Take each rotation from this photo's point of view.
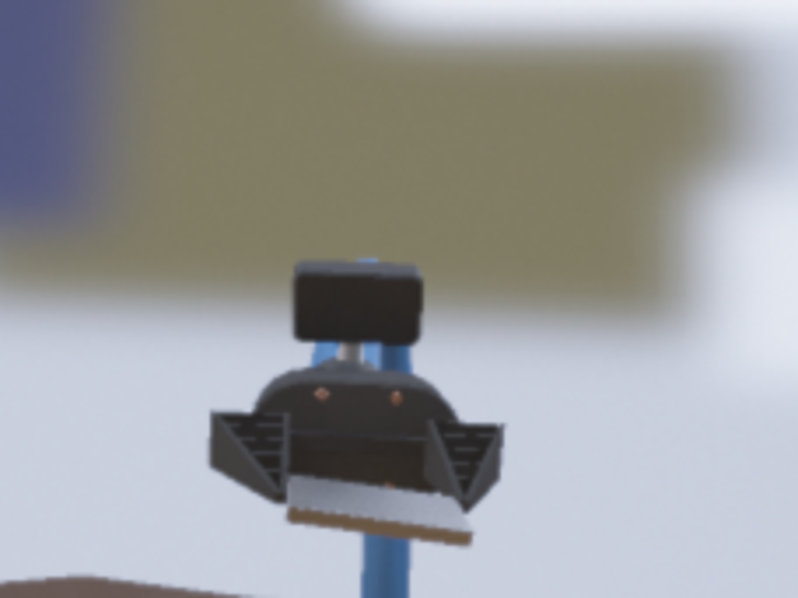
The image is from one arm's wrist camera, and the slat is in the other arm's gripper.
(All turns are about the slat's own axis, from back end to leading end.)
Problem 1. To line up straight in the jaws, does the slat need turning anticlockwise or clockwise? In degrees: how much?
Anticlockwise, 5 deg

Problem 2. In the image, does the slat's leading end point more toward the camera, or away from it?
Toward
